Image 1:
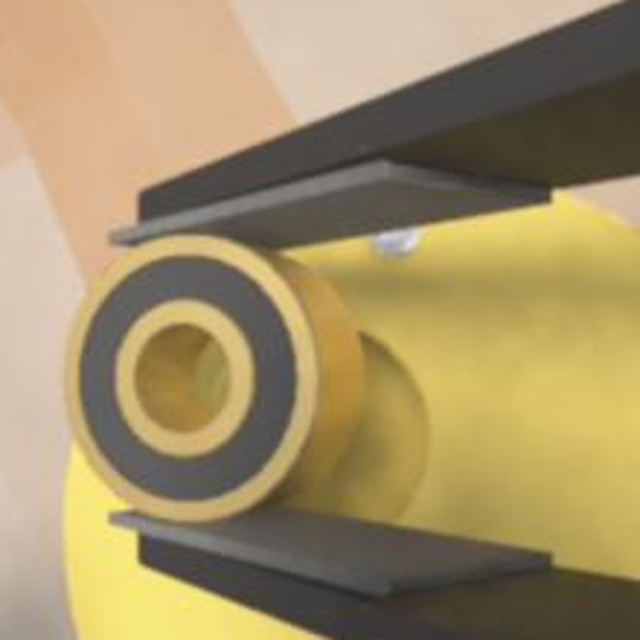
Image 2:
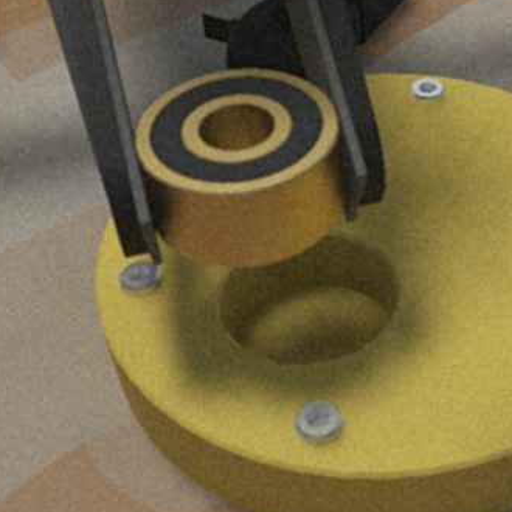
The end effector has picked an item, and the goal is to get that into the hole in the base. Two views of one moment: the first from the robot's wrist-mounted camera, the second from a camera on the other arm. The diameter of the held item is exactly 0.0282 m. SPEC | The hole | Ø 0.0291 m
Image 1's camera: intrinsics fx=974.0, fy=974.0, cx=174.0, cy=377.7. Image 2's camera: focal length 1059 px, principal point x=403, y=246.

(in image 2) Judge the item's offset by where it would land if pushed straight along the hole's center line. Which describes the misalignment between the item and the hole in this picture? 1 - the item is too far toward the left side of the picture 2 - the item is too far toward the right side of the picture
1
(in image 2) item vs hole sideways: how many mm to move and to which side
7.1 mm, right
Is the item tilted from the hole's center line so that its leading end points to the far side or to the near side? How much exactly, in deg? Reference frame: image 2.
0 degrees
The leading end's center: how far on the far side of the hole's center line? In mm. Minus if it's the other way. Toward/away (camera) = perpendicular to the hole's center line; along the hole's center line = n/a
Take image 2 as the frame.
-0.9
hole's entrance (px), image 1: x=312, y=433
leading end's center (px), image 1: x=239, y=378
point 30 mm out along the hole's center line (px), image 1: x=208, y=448
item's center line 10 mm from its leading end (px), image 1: x=197, y=378
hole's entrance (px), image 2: x=307, y=292
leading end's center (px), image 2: x=248, y=199
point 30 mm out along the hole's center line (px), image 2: x=291, y=148
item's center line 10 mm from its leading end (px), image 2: x=239, y=145
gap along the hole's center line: 22.4 mm
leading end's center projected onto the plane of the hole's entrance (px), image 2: x=264, y=303
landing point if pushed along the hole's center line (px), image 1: x=312, y=378
